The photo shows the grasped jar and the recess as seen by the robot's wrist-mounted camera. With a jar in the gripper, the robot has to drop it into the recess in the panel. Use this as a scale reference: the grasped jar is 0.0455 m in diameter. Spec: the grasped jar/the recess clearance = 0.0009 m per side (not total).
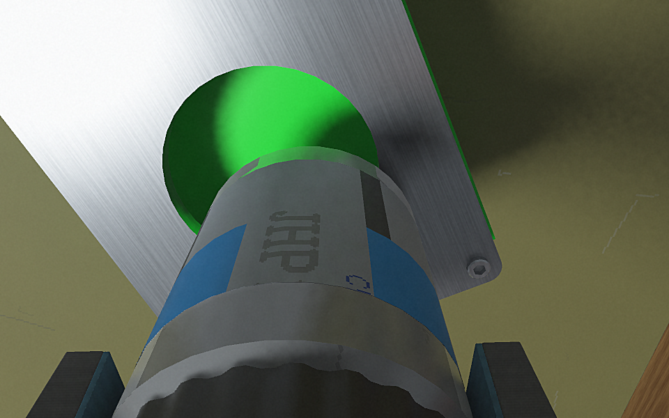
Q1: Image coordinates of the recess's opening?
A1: x=271, y=175

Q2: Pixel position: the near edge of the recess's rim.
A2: x=285, y=67

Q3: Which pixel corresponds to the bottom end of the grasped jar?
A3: x=311, y=241

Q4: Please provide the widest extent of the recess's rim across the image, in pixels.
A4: 218 px

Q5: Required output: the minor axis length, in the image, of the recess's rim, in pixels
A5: 197 px

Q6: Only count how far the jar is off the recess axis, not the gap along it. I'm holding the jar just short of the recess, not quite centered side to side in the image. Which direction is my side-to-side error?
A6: Rightward.

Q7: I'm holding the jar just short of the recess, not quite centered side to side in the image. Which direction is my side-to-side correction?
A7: Leftward.

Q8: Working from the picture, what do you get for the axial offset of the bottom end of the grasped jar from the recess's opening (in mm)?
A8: 7 mm

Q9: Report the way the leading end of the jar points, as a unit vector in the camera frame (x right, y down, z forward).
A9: [0.00, -0.45, 0.89]

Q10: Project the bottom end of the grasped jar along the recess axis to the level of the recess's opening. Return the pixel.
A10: x=312, y=226

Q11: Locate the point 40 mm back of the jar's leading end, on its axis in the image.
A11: x=301, y=376

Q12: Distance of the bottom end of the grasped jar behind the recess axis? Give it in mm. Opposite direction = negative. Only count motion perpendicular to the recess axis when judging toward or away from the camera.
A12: +11

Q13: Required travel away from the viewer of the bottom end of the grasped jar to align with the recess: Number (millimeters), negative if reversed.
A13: -11
